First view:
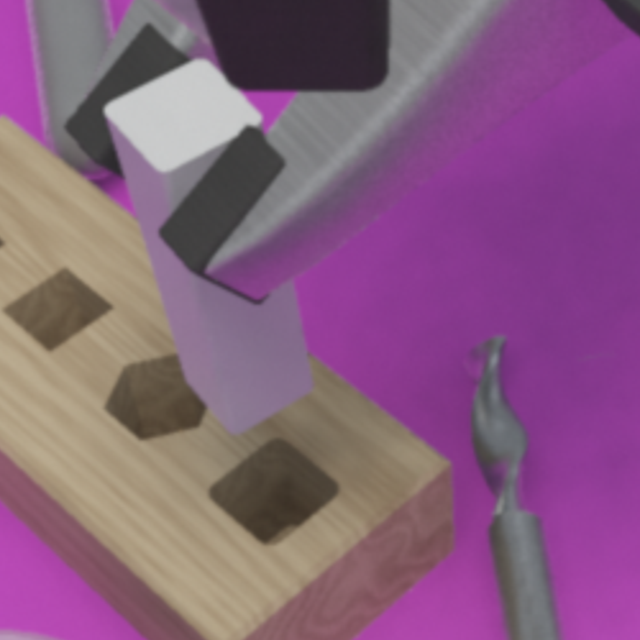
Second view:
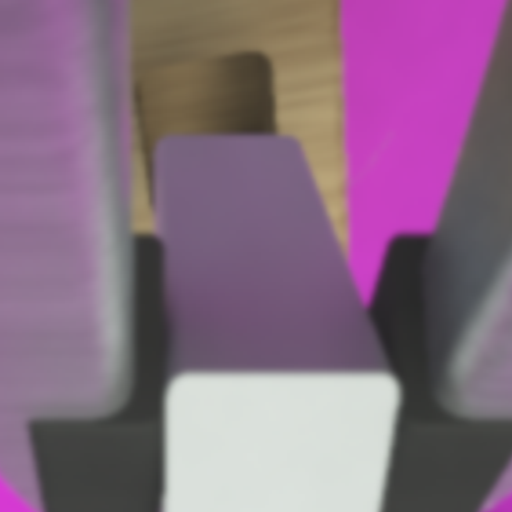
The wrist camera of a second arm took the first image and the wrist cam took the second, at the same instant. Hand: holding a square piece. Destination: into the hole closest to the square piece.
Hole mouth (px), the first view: x=274, y=490
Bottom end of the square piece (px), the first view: x=249, y=381
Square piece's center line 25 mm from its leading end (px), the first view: x=225, y=284
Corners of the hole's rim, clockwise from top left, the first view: x=202, y=492, x=277, y=433, x=345, y=489, x=270, y=551
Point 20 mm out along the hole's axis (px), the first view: x=261, y=425
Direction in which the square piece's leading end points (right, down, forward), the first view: [0.03, 0.58, 0.81]
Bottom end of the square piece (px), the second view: x=225, y=216
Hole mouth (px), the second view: x=209, y=139
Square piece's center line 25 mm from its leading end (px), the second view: x=240, y=298
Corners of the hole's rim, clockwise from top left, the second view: x=131, y=73, x=271, y=46, x=282, y=201, x=152, y=224
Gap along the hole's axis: 33 mm
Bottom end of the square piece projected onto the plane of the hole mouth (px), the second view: x=211, y=146
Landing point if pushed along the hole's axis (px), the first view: x=271, y=494
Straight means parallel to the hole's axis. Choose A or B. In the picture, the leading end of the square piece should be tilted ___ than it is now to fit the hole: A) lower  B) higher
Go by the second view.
A
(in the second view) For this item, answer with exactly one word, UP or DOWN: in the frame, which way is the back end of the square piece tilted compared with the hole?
DOWN
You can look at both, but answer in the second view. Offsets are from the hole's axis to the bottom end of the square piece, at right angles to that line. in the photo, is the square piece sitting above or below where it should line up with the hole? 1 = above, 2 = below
2
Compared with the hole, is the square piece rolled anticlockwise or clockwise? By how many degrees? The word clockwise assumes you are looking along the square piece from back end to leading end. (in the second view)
9° clockwise
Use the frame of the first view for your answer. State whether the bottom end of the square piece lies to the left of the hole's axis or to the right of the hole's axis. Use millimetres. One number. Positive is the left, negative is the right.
1
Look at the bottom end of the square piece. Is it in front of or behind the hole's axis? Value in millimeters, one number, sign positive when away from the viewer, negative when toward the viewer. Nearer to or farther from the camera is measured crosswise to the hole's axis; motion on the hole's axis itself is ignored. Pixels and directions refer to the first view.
-1
